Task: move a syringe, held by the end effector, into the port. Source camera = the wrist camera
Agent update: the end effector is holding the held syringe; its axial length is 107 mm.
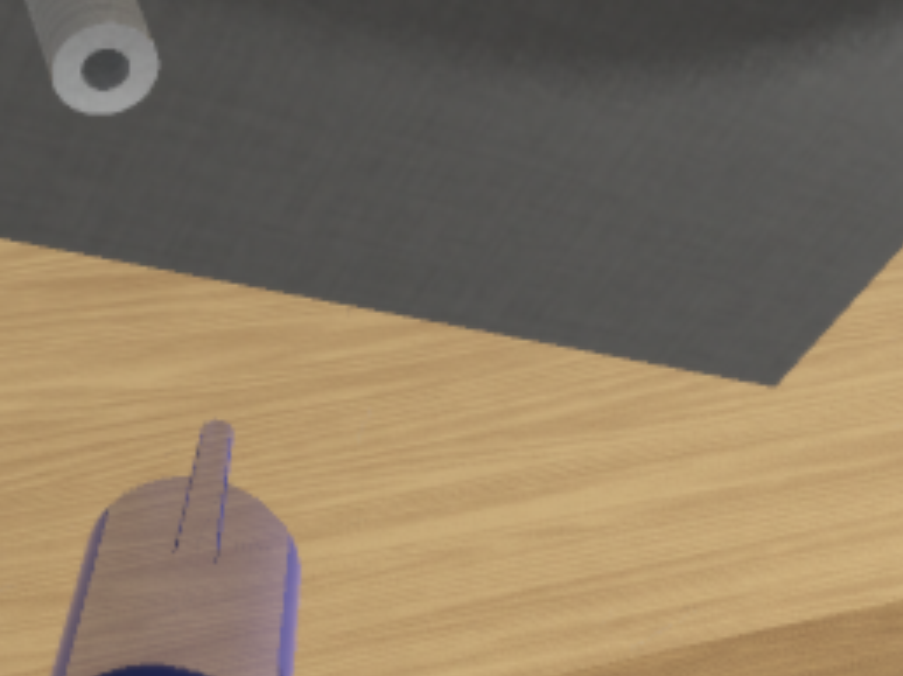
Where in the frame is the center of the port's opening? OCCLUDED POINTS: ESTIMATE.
(105, 70)
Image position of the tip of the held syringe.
(217, 433)
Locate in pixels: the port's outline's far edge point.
(112, 89)
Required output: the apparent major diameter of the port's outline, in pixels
50 px
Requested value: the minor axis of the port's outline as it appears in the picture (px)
41 px
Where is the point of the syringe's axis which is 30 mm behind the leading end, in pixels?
(186, 609)
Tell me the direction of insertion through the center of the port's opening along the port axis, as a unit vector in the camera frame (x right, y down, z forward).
[-0.31, -0.80, 0.51]
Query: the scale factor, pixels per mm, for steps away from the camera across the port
7.8
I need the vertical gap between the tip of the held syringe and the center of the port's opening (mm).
48.6 mm
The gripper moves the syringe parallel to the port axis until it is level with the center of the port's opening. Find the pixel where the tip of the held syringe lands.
(100, 100)
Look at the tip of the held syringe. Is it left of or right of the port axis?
left
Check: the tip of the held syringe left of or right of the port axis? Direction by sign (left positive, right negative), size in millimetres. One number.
1.6
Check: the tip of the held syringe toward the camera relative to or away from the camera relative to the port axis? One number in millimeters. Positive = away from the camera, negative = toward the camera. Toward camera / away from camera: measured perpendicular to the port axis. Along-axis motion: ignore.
3.5
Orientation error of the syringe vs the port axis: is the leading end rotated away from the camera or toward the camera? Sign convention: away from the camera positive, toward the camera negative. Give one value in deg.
26.0
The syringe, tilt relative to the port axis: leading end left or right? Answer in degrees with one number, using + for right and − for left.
13.2
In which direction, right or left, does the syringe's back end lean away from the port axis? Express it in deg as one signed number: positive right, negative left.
-13.2
